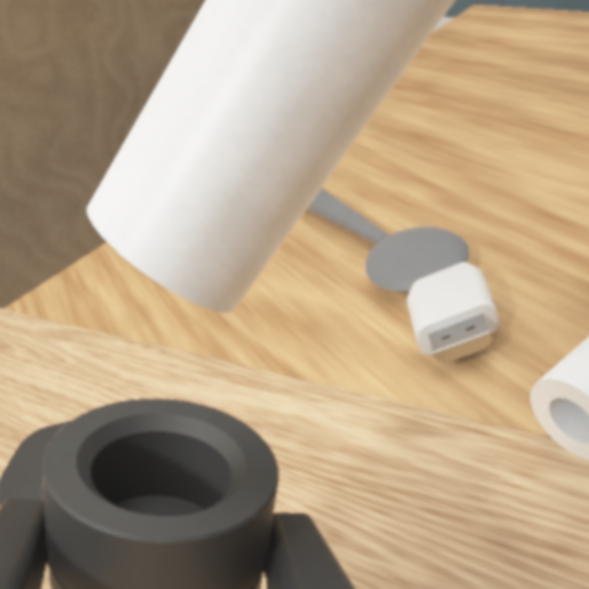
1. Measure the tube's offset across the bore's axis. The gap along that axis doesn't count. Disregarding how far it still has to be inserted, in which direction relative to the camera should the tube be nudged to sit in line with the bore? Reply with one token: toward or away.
away
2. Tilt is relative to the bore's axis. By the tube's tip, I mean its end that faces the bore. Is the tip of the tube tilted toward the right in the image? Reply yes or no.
no
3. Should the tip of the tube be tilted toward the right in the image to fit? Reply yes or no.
yes
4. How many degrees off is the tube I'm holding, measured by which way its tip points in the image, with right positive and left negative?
-30°
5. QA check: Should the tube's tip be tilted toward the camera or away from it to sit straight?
The tip should be tilted 7° away from the camera.
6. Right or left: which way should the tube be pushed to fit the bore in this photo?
It should be pushed to the right.
